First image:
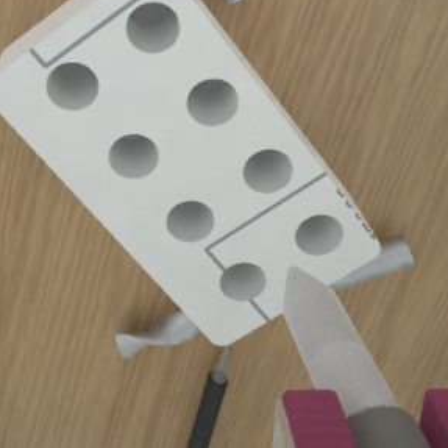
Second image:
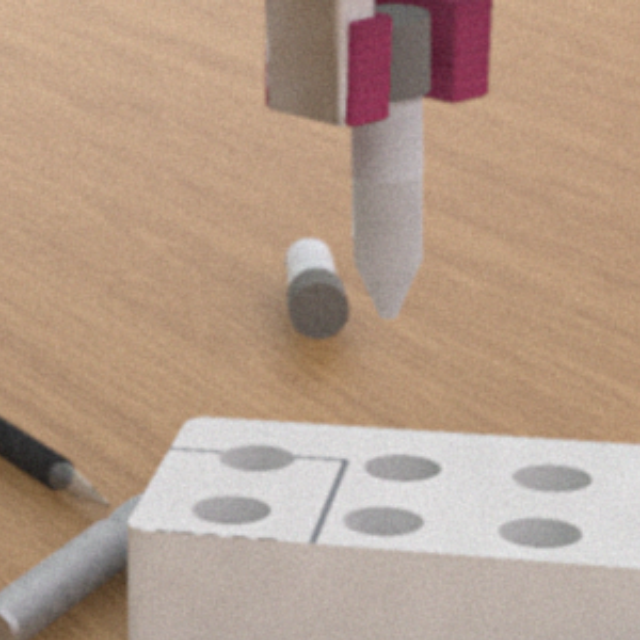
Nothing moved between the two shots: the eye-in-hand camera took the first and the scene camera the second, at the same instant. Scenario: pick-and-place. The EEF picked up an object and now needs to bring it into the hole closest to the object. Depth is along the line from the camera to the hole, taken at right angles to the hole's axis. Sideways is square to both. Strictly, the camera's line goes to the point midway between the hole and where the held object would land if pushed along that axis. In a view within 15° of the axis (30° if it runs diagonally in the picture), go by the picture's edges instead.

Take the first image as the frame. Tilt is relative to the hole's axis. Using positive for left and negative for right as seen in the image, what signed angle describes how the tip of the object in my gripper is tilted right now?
4°

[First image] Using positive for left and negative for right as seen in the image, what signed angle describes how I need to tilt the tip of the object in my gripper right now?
-4°

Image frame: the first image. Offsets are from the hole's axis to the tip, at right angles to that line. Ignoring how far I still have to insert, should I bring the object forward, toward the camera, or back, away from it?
I should bring it forward.

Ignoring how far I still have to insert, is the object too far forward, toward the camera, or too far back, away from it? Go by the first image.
It's too far back.

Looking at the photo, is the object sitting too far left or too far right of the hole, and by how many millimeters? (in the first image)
Too far left, 3.5 mm
